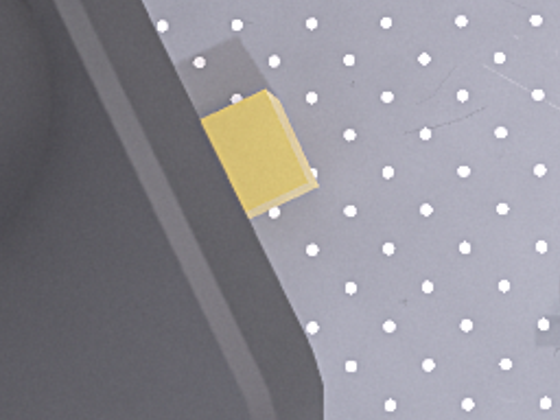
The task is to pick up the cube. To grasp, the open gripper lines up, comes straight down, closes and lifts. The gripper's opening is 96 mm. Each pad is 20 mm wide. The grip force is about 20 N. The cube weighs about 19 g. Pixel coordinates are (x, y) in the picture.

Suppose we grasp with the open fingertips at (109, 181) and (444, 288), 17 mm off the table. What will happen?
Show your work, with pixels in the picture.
Way in: clear.
The fingers overlap it by 11 mm from their tips.
They meet a corner or a slope.
That's too steep for friction to hold.
Answer: It slips out as the fingers close.
